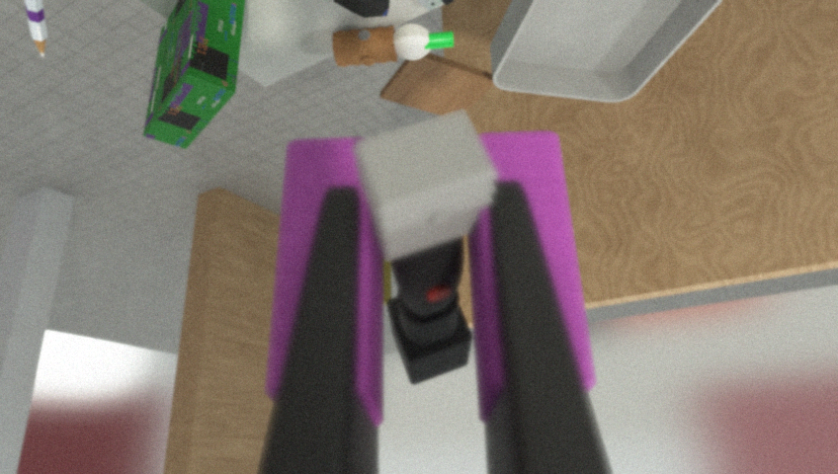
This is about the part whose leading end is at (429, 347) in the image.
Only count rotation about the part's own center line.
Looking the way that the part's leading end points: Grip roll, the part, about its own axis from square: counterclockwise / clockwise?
counterclockwise
